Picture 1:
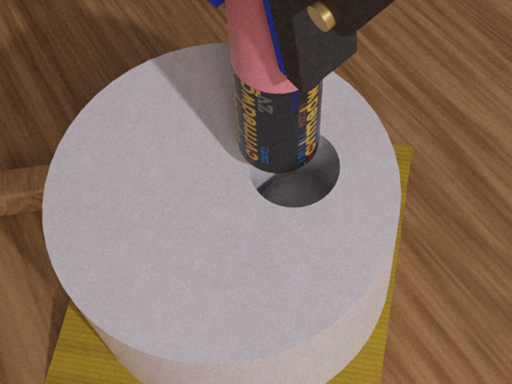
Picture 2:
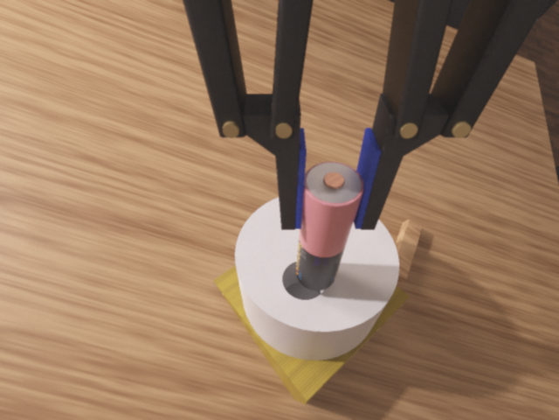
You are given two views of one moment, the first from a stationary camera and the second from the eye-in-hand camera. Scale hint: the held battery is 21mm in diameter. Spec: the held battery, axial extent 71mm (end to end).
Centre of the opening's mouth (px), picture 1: (294, 167)
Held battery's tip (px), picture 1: (278, 139)
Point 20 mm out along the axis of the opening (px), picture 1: (291, 127)
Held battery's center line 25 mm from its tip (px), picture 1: (277, 81)
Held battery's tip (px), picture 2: (315, 272)
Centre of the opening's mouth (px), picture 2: (304, 279)
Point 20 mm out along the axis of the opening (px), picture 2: (306, 259)
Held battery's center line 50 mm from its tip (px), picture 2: (326, 215)
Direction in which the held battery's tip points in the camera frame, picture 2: [0.00, 0.60, 0.80]
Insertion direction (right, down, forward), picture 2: [0.00, 0.65, 0.76]
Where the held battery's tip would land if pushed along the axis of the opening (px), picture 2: (314, 279)
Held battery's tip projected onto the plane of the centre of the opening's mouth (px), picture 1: (280, 153)

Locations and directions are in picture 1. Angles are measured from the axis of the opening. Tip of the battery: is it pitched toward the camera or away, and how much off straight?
Toward, 2°

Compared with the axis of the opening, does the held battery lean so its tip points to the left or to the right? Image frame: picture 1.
Left

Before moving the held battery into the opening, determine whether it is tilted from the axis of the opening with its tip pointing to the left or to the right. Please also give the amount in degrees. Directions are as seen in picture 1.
Left, 3 degrees

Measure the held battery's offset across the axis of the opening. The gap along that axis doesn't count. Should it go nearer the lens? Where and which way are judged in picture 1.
Yes

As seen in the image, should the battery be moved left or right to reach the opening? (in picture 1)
Right

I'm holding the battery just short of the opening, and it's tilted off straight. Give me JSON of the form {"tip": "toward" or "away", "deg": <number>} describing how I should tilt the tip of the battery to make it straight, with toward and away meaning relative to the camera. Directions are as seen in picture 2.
{"tip": "toward", "deg": 3}

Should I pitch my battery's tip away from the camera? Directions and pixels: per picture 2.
No.
